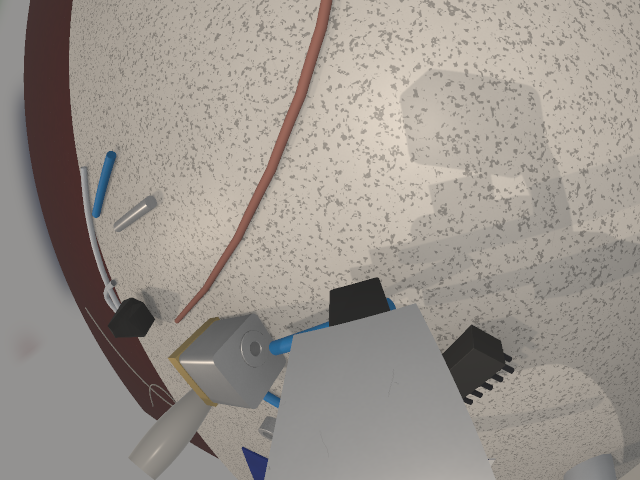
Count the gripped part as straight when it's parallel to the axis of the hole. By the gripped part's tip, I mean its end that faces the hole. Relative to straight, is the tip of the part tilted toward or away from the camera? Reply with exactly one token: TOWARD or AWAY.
AWAY

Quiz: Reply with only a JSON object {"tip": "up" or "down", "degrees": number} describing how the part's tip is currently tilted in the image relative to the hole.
{"tip": "down", "degrees": 7}

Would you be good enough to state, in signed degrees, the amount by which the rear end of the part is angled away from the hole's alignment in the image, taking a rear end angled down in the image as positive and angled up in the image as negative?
-7°

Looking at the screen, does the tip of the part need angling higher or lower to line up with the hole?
Higher
